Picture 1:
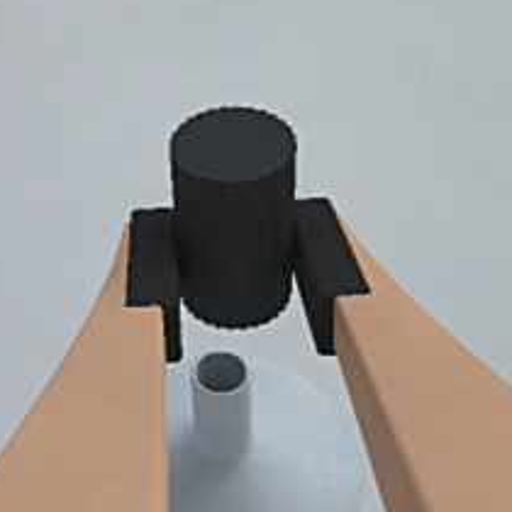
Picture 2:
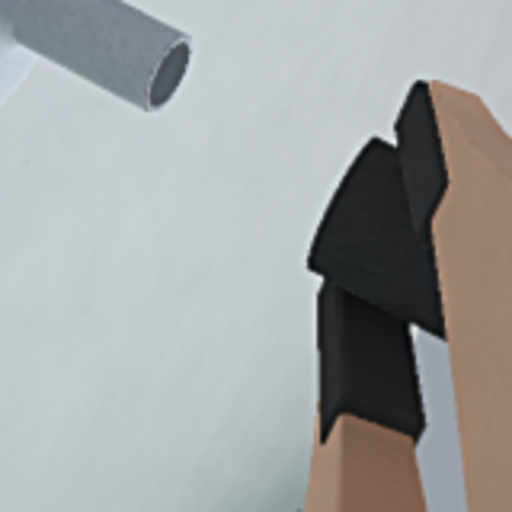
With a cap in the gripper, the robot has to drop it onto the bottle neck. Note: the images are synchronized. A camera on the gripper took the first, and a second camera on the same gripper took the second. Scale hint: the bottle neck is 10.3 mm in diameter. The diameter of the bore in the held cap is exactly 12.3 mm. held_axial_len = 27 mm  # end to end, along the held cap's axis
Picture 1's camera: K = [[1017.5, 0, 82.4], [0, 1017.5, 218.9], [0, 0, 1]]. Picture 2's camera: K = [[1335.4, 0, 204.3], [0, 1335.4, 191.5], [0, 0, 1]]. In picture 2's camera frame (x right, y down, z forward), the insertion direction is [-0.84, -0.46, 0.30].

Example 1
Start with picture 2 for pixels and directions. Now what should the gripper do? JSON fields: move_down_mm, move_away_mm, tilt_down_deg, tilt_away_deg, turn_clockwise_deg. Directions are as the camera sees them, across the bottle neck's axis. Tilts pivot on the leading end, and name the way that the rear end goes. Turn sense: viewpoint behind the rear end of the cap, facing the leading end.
{"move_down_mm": -3.7, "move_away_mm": 3.5, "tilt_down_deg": 1, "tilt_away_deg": -4, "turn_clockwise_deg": 0}
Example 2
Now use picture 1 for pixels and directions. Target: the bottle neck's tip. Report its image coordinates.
(220, 371)
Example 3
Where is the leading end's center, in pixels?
(235, 289)
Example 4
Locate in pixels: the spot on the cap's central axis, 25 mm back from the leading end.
(232, 153)
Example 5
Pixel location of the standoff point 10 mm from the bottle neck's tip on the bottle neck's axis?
(219, 334)
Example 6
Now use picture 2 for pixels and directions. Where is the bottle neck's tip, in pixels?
(169, 74)
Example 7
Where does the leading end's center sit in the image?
(342, 203)
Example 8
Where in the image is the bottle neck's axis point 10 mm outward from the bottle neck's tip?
(241, 112)
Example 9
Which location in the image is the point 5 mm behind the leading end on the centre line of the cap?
(382, 223)
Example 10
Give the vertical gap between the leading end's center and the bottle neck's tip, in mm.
26.2 mm
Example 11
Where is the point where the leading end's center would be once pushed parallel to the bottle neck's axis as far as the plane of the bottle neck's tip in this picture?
(144, 98)
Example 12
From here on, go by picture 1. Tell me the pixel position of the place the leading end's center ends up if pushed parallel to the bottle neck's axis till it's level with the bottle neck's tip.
(237, 393)
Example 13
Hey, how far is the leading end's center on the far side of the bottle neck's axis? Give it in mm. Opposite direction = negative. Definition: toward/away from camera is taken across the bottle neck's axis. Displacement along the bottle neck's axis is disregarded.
-4.5
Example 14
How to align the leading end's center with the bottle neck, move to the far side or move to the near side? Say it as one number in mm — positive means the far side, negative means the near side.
+4.5
